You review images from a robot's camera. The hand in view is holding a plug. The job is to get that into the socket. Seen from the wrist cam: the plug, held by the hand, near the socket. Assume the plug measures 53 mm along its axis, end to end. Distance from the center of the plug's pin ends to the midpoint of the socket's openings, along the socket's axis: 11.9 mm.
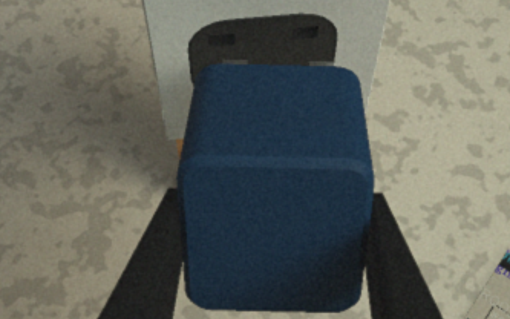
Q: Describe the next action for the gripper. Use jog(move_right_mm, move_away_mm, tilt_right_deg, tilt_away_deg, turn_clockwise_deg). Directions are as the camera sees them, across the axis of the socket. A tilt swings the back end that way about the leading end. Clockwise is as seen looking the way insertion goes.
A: jog(-2.1, -1.6, 6, 21, -1)
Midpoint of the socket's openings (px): (263, 59)
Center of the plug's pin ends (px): (277, 96)
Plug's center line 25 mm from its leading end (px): (276, 156)
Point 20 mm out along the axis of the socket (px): (272, 119)
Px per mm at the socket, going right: 3.7
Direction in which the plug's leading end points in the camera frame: [0.01, -0.55, 0.84]
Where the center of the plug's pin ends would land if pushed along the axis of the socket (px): (271, 61)
